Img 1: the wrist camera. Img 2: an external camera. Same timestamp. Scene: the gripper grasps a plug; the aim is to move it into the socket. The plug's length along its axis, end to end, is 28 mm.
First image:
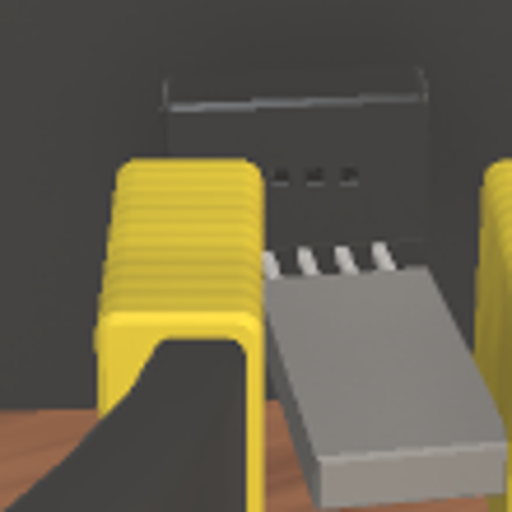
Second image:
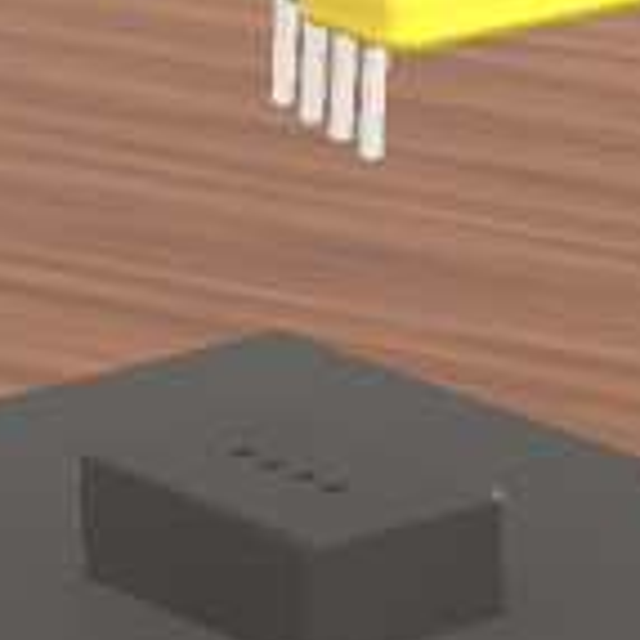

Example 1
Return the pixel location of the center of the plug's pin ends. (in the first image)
(322, 252)
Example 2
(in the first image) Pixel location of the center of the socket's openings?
(297, 176)
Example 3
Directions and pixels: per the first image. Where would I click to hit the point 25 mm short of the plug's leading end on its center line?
(402, 447)
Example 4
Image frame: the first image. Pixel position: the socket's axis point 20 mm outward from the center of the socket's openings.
(303, 302)
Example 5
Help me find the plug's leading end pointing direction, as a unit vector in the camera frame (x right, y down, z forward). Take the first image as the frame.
[-0.15, -0.47, 0.87]
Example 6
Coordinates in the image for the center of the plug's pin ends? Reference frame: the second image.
(326, 128)
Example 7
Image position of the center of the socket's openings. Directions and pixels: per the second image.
(286, 469)
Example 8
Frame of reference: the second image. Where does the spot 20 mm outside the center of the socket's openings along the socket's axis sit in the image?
(269, 71)
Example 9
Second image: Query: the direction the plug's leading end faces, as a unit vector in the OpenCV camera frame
[-0.05, 0.91, 0.40]
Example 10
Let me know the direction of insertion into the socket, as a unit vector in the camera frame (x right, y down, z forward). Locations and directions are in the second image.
[0.03, 0.96, 0.28]
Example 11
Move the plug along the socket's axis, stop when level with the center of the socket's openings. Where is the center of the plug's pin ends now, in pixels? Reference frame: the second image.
(340, 466)
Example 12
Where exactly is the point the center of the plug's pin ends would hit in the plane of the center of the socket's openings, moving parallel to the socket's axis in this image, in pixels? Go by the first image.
(315, 149)
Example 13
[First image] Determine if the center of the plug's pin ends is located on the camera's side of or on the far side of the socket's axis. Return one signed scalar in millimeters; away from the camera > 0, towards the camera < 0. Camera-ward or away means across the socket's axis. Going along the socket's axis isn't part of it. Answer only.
-2.2
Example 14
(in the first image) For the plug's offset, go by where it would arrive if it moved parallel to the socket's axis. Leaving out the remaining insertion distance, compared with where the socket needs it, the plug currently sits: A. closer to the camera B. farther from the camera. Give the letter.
A
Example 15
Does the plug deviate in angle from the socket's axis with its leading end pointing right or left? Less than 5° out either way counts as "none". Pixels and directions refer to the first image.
Left
